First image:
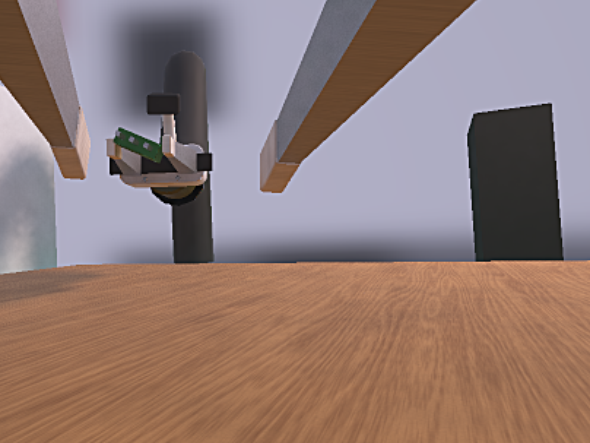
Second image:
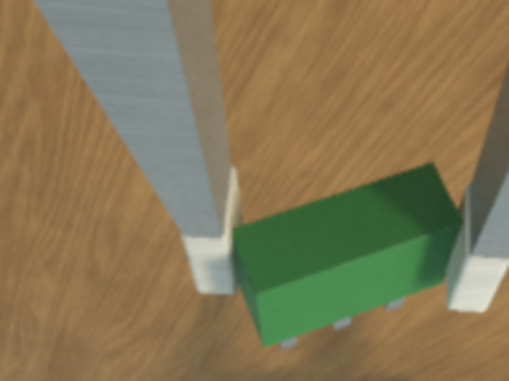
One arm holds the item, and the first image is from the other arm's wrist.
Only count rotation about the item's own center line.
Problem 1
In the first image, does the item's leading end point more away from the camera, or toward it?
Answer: Toward
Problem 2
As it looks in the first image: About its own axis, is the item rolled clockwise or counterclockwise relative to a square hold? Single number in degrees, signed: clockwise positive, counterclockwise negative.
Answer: 25
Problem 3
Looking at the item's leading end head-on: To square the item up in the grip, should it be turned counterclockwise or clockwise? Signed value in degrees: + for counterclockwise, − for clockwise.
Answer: 25
